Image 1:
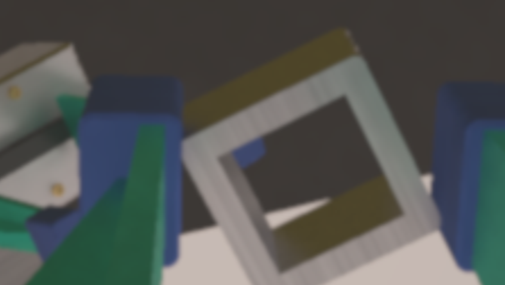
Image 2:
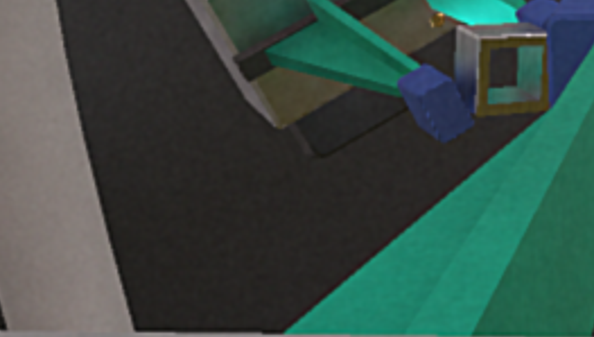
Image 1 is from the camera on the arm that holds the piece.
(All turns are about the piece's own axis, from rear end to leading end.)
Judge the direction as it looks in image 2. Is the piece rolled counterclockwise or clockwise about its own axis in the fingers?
clockwise
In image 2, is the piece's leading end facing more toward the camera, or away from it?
toward
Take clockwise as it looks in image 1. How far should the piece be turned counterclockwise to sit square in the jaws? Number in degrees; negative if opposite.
-28
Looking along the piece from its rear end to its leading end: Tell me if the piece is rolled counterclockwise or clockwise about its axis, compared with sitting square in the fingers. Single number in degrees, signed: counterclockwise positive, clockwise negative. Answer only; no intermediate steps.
28
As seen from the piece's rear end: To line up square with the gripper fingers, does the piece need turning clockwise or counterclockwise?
clockwise
